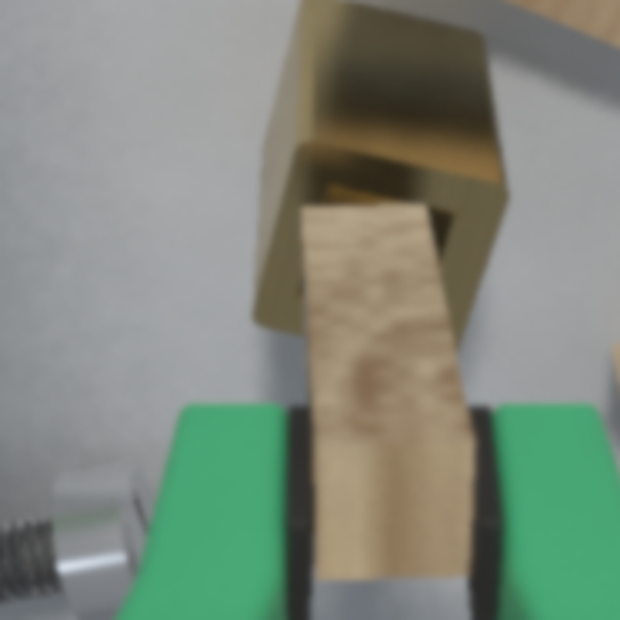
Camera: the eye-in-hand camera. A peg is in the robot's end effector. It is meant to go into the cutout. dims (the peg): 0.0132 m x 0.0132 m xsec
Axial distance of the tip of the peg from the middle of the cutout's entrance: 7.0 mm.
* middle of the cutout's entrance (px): x=378, y=257
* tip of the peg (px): x=363, y=263
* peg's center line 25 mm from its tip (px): x=375, y=364
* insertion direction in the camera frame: [0.00, -0.60, 0.80]
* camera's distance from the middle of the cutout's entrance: 22.1 cm
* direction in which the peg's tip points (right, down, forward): [-0.04, -0.50, 0.87]
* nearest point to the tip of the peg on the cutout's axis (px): x=379, y=289
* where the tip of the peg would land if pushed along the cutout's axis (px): x=362, y=231
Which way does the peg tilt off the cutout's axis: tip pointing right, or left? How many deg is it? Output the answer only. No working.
2° left
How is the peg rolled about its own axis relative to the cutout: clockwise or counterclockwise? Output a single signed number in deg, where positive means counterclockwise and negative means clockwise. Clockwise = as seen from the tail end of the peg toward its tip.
14
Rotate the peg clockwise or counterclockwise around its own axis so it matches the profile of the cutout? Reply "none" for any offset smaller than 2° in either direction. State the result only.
clockwise
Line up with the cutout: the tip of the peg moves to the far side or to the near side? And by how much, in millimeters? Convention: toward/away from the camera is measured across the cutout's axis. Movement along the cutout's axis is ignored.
3.4 mm to the far side
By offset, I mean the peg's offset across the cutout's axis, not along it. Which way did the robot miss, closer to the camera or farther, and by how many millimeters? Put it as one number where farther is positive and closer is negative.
-3.4 mm
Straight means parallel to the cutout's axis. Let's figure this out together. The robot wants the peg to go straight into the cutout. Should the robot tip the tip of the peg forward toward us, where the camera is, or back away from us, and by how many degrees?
Forward toward us, 7 degrees.
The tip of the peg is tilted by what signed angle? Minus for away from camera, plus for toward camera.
-7°
